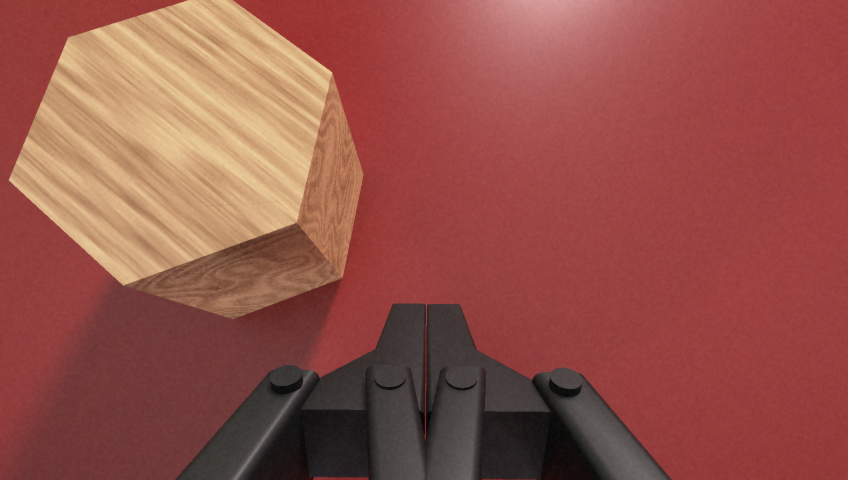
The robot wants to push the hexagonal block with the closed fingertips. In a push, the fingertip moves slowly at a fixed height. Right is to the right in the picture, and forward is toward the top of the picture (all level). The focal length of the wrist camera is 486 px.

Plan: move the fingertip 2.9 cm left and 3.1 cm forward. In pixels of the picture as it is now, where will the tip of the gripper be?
[290, 185]

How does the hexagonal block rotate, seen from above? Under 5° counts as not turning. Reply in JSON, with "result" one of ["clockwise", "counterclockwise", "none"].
{"result": "counterclockwise"}
